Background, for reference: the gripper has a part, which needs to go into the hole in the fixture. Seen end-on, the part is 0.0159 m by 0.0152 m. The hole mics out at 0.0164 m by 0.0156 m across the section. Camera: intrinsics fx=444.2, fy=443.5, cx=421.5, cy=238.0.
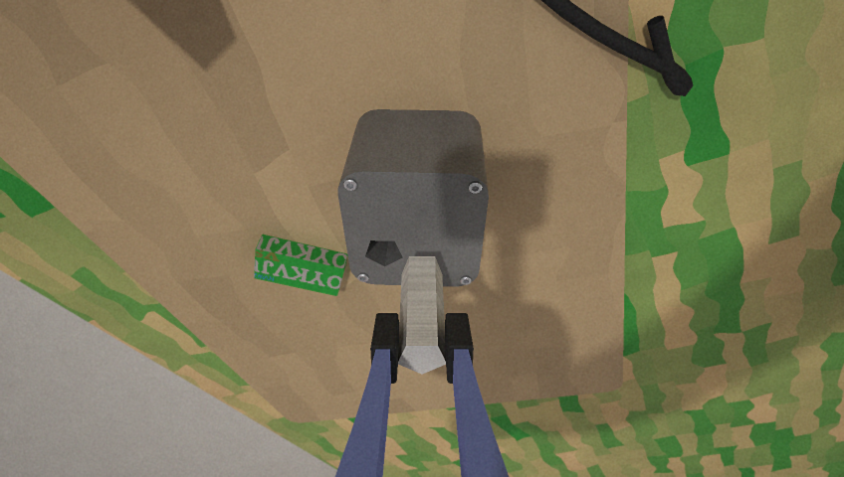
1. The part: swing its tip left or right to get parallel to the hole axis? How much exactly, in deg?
Right, 2°
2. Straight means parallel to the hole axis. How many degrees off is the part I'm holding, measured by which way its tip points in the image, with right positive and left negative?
-2°
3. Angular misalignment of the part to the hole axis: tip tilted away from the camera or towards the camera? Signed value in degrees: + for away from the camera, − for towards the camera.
4
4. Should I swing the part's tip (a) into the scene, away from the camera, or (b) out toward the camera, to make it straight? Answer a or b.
b
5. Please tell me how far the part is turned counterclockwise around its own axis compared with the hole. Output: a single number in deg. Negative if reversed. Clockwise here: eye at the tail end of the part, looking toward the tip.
0
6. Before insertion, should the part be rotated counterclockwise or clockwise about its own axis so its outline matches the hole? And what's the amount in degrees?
0°
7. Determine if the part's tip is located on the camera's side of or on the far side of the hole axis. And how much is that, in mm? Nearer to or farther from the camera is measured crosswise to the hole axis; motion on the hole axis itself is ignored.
Camera's side, 7.7 mm
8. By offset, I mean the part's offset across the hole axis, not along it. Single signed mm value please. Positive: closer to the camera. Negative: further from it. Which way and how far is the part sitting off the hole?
7.7
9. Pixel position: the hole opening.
(383, 252)
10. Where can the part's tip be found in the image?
(422, 269)
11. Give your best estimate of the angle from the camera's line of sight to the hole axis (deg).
46°
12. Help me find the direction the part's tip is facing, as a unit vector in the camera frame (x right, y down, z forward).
[0.00, -0.63, 0.77]
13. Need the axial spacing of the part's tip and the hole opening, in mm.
14.6 mm
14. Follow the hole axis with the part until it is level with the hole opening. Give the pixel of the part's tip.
(423, 243)
